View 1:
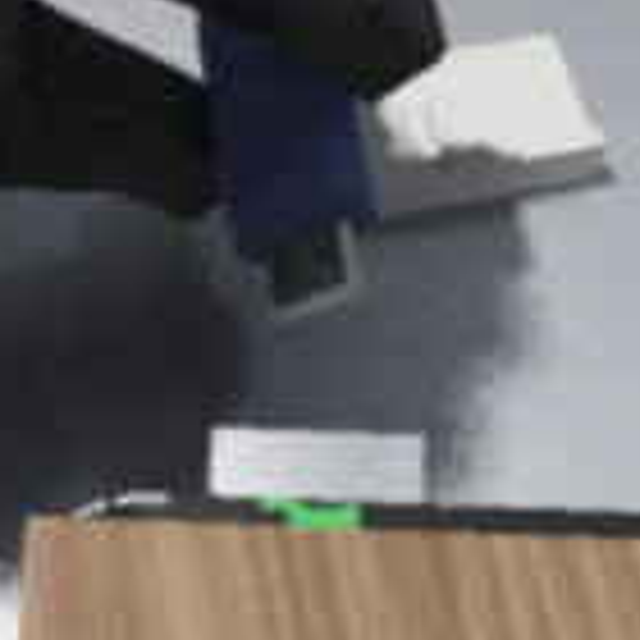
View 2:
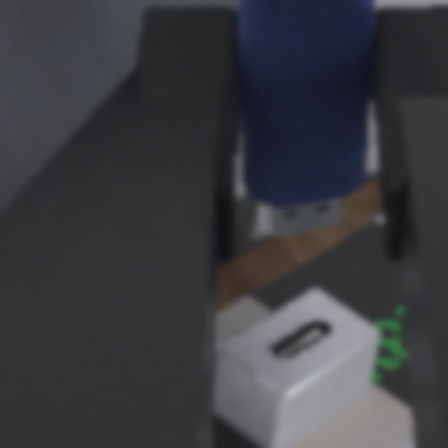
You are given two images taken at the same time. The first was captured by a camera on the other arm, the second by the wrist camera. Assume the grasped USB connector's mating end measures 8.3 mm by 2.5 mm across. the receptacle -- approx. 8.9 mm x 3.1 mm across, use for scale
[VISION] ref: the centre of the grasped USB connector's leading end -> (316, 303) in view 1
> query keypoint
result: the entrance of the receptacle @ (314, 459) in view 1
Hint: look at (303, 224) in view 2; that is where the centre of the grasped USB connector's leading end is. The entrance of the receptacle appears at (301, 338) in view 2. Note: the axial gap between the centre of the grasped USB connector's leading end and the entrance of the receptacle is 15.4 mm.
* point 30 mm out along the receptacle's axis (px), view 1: (318, 142)
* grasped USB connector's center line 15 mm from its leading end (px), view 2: (305, 121)
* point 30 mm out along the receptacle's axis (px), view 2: (337, 125)
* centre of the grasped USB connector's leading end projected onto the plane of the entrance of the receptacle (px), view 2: (286, 327)
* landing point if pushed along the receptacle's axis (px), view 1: (314, 473)

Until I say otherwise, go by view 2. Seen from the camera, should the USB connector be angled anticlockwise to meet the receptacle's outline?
Yes

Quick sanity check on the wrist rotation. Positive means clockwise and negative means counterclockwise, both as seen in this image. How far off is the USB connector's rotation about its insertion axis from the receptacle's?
30°

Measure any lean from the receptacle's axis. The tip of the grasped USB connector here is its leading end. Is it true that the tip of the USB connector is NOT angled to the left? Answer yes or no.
yes

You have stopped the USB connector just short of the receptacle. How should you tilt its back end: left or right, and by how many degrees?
Right, 6°

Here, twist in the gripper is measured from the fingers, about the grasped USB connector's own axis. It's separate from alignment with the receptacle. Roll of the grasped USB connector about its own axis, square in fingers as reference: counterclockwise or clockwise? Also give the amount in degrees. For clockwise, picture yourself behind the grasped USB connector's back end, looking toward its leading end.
16 degrees counterclockwise

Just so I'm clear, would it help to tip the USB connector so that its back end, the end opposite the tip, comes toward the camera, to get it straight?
No

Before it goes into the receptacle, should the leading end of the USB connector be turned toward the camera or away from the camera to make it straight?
toward

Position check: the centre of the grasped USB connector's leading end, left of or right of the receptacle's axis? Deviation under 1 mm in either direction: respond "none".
left

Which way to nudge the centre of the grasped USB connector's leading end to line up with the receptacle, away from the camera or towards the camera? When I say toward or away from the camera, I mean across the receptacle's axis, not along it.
towards

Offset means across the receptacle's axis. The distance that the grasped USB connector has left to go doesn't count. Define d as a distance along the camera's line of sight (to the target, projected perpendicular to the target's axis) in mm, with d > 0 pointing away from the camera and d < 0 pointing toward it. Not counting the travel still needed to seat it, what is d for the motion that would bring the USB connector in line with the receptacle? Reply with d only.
-1.5
